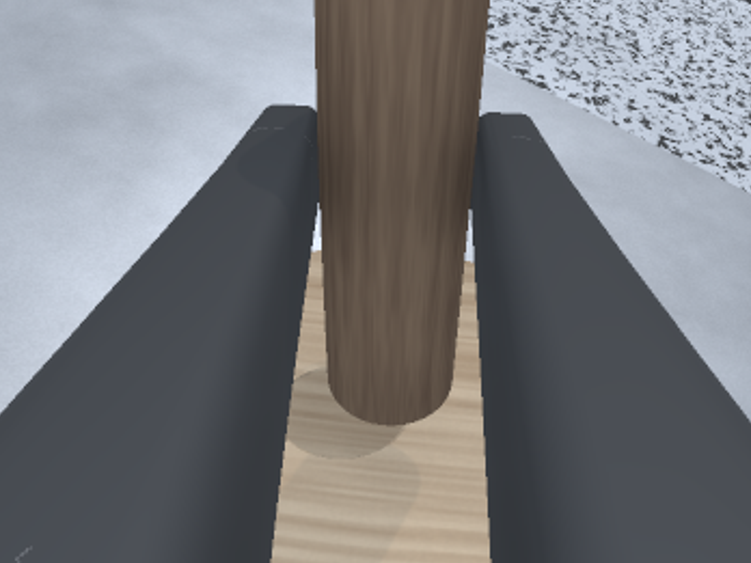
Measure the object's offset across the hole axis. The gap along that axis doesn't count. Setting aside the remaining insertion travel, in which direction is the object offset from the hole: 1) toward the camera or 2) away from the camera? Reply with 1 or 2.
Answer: 1
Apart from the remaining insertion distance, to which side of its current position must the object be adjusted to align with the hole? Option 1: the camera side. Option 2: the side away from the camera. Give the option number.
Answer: 2
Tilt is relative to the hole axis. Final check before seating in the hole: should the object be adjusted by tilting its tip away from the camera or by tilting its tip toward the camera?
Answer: It should be adjusted by tilting its tip 6.7° toward the camera.
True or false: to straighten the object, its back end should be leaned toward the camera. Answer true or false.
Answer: false
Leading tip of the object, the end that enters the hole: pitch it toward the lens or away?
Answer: Toward the lens
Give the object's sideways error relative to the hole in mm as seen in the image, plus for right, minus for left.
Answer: +8 mm
